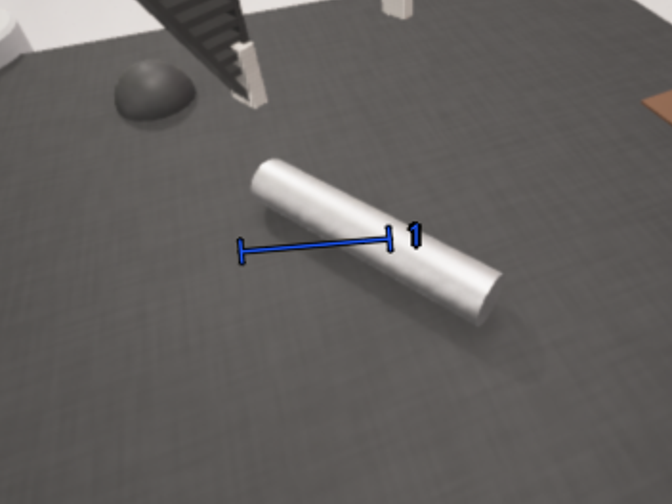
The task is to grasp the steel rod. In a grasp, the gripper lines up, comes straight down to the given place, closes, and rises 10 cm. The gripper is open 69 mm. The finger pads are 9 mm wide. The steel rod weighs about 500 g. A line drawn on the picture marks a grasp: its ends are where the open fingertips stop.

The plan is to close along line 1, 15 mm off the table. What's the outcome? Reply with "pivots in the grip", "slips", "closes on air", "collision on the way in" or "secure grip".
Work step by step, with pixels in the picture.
Open fingertips: (241, 251) and (389, 238)
Way in: a finger hits the steel rod at (389, 229).
Answer: collision on the way in
